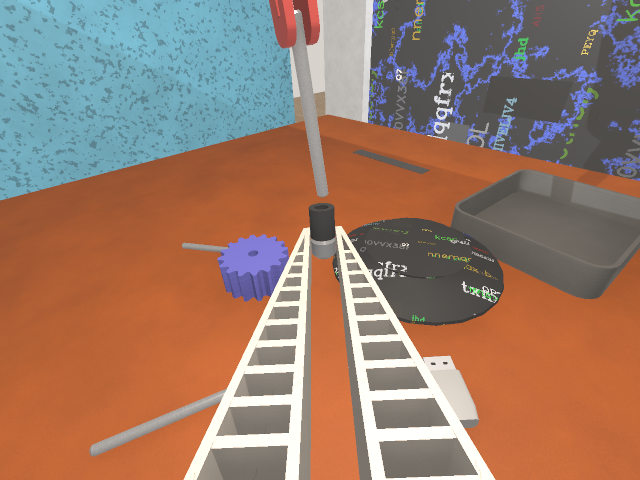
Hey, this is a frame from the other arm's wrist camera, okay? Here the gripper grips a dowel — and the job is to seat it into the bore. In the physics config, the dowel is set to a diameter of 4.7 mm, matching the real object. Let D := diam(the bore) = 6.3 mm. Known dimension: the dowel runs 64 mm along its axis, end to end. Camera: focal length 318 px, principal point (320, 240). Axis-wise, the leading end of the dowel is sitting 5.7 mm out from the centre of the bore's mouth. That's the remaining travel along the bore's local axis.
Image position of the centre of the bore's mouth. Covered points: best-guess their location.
(321, 206)
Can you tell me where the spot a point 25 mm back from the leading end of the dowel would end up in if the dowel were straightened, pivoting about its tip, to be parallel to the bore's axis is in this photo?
(319, 133)
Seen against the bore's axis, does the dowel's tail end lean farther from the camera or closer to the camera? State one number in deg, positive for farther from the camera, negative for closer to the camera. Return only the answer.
-11.4
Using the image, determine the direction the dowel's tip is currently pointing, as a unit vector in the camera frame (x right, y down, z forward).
[0.15, 0.80, 0.58]
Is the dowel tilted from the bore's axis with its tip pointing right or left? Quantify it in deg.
5.5° right
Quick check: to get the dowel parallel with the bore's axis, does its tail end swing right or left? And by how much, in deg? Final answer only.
5.5° right
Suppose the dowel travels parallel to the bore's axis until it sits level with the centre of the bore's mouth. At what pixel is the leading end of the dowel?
(323, 208)
